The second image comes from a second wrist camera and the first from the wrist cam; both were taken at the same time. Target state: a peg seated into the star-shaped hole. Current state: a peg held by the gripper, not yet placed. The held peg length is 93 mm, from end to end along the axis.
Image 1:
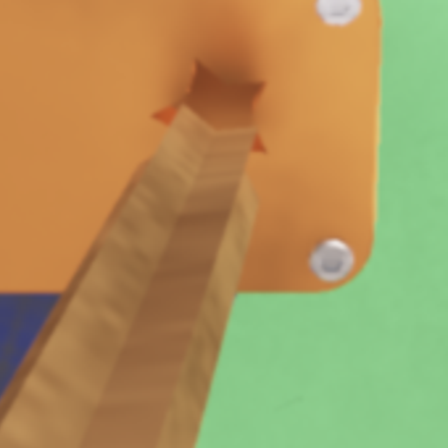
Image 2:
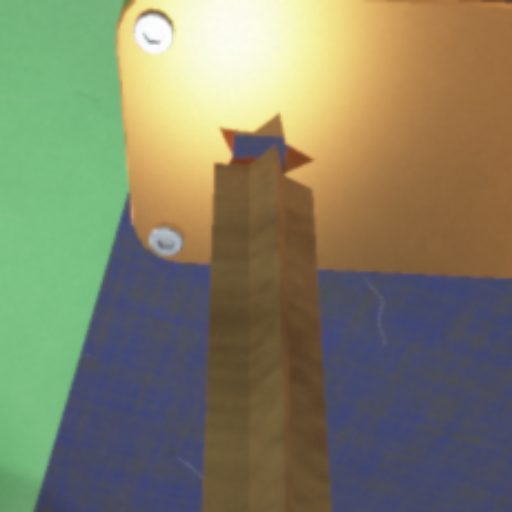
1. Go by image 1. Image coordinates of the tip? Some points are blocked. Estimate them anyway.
(206, 160)
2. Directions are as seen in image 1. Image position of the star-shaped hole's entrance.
(215, 116)
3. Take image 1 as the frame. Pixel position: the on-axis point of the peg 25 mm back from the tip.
(163, 262)
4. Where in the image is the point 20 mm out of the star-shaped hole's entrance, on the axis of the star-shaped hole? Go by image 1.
(196, 180)
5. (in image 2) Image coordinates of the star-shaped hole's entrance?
(261, 157)
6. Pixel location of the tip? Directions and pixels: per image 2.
(259, 185)
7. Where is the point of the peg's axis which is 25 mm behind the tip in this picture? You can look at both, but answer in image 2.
(260, 303)
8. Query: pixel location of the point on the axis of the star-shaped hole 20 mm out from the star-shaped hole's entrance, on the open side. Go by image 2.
(255, 241)
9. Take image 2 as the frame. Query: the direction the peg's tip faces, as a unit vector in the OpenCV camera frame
[-0.01, -0.80, 0.60]
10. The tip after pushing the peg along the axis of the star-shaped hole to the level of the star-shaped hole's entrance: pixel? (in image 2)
(262, 146)
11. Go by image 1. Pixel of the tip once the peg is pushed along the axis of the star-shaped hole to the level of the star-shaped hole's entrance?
(214, 131)
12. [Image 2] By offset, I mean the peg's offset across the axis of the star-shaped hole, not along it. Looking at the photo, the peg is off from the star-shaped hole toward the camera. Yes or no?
Yes
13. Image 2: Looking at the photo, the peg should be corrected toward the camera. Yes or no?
No
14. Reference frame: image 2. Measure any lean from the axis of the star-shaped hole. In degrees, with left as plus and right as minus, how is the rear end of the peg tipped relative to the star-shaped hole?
-3°
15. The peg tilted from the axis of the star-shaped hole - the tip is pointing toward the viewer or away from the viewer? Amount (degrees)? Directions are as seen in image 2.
0°
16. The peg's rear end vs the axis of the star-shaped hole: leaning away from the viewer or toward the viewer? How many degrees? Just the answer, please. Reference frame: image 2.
0°
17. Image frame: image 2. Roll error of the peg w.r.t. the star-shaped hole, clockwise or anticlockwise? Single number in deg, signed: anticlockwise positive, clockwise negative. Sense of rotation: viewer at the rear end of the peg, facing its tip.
2
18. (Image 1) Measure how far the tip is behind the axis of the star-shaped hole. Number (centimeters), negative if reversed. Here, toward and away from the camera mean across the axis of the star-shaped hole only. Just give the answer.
0.18
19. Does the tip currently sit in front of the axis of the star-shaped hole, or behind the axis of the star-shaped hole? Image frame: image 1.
Behind
